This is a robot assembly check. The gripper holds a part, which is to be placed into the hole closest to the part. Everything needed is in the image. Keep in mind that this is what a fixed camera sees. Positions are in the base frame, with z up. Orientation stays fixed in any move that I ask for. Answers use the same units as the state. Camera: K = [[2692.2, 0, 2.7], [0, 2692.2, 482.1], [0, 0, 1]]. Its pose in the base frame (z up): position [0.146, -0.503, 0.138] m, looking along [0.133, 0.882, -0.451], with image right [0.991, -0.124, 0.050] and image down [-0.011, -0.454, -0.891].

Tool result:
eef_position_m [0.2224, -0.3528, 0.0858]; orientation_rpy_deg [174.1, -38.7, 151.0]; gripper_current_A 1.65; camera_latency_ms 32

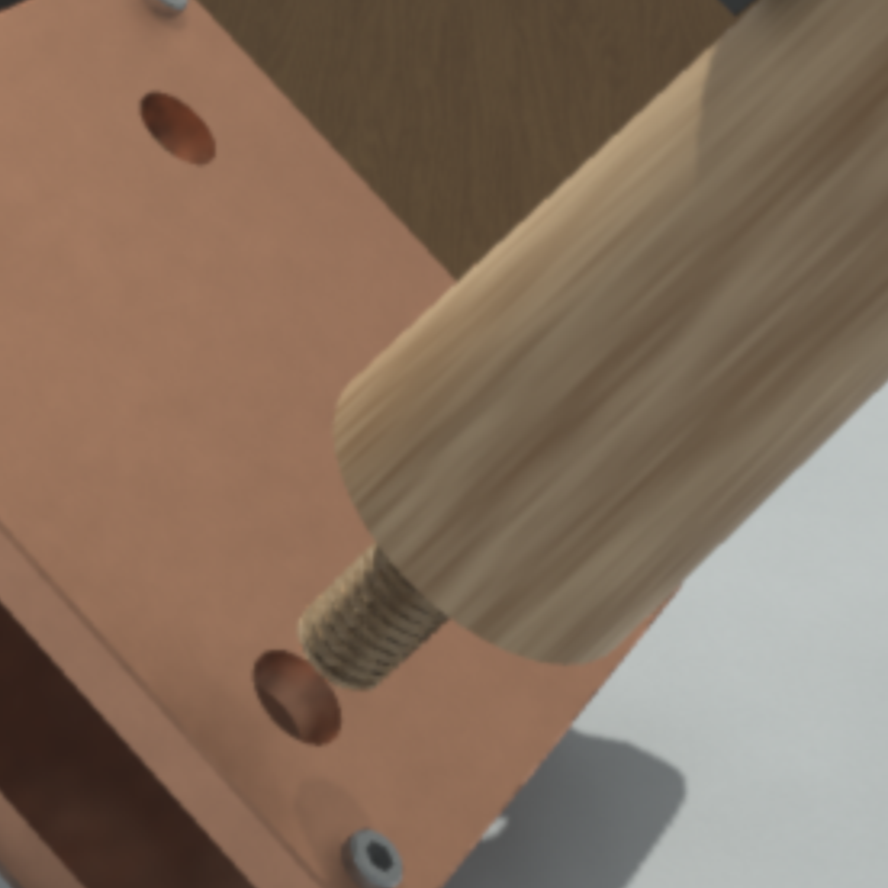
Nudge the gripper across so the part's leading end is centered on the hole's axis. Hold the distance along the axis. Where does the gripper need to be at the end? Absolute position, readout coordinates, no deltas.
[0.2245, -0.3512, 0.0853]
